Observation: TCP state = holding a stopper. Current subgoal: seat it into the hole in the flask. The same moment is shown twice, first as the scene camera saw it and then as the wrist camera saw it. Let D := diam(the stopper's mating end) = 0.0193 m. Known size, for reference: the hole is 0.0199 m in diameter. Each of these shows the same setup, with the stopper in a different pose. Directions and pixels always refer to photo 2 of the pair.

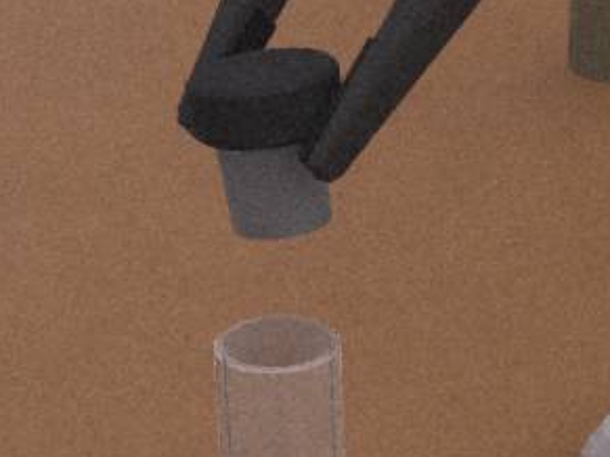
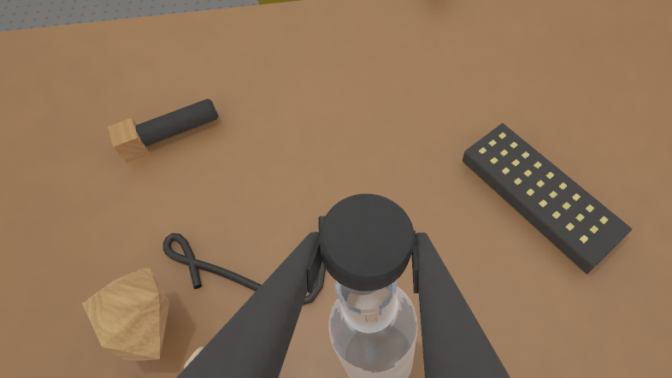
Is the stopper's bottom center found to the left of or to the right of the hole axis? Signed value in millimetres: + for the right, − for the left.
-0.6

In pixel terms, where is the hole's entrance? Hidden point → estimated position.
(366, 283)

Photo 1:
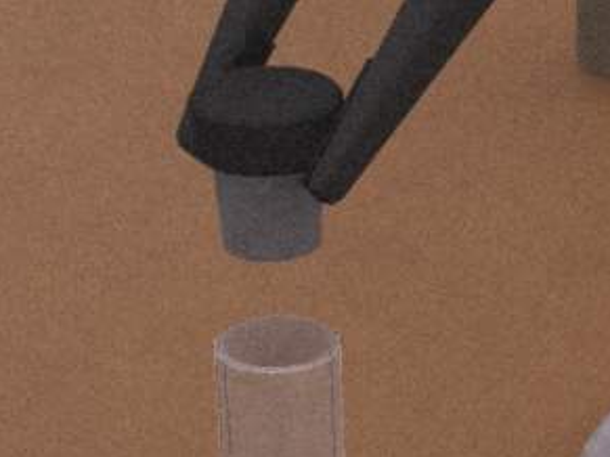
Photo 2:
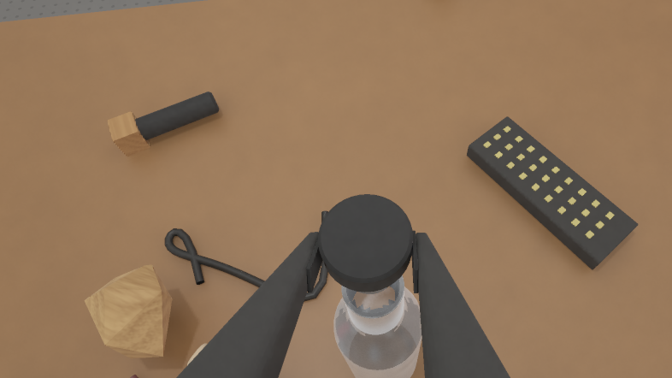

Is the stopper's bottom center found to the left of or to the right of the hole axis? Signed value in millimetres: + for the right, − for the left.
0.0

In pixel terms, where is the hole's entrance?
(372, 285)

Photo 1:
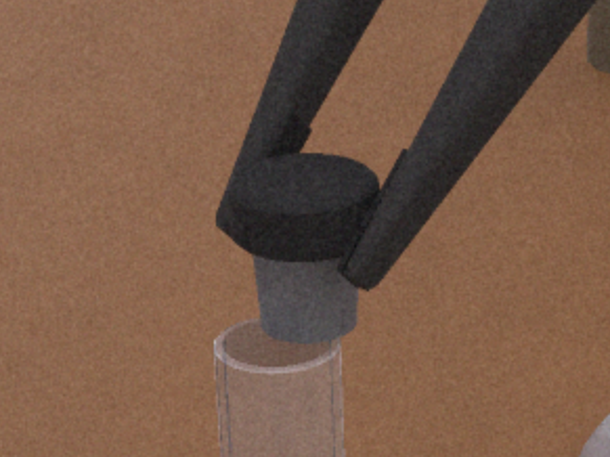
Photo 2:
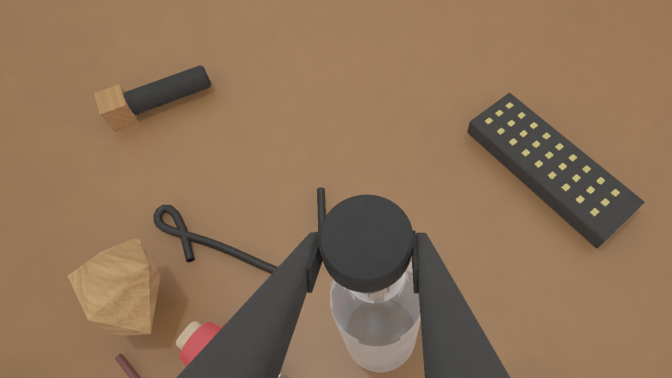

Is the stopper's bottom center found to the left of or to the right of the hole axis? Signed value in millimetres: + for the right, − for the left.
-2.1

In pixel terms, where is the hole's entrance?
(372, 247)

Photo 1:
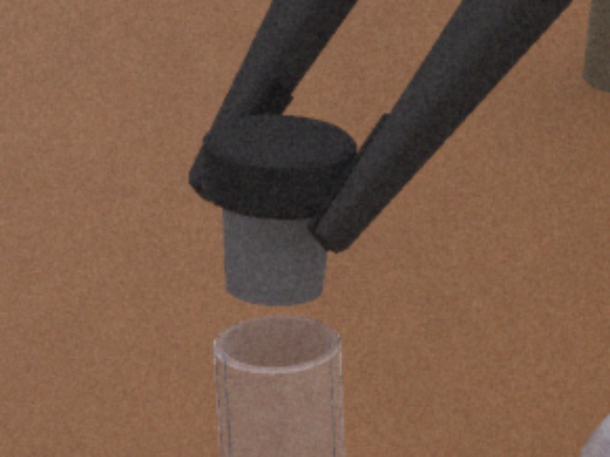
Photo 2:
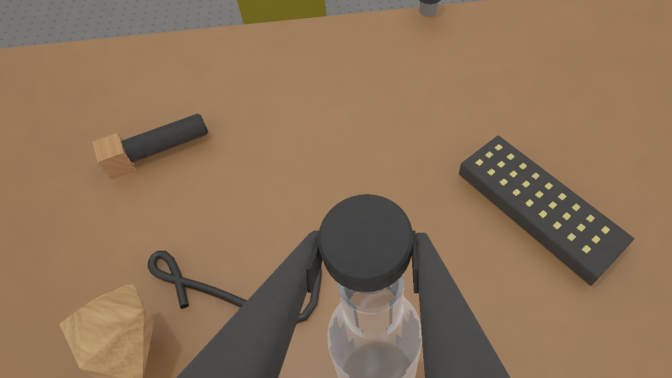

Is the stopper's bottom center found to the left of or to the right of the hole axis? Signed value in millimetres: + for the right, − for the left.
0.0

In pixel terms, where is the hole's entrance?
(371, 281)

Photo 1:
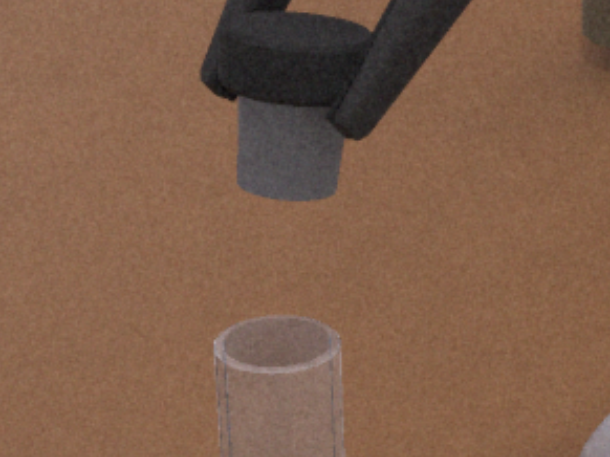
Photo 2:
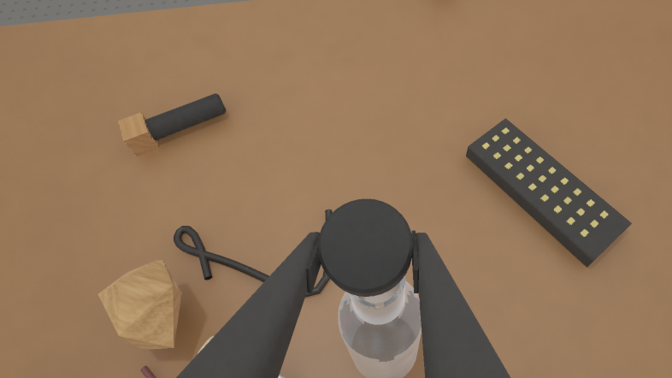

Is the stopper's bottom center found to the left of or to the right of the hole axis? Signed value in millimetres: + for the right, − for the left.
-1.0

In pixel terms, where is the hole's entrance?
(375, 277)

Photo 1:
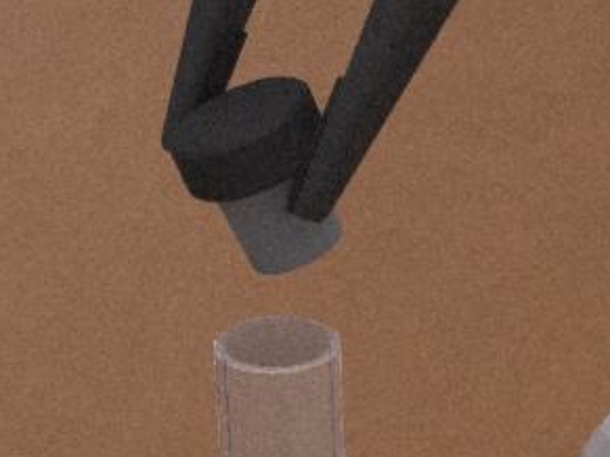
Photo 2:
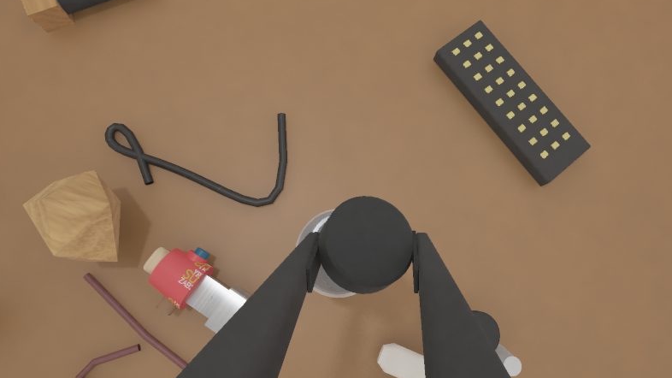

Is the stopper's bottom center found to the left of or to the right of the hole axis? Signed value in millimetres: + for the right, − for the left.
1.5

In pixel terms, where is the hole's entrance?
(340, 244)
